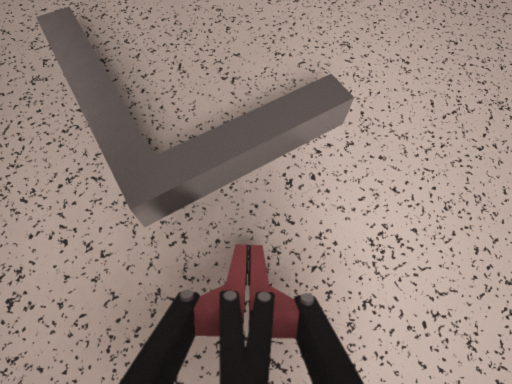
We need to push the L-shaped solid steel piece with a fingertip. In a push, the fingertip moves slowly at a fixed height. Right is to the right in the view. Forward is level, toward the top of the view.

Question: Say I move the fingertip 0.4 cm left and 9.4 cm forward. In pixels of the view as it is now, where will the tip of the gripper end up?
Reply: (242, 102)

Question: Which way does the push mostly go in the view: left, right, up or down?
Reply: up

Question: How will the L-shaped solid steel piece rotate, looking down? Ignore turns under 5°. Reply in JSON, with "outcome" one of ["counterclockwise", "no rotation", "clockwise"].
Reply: {"outcome": "counterclockwise"}
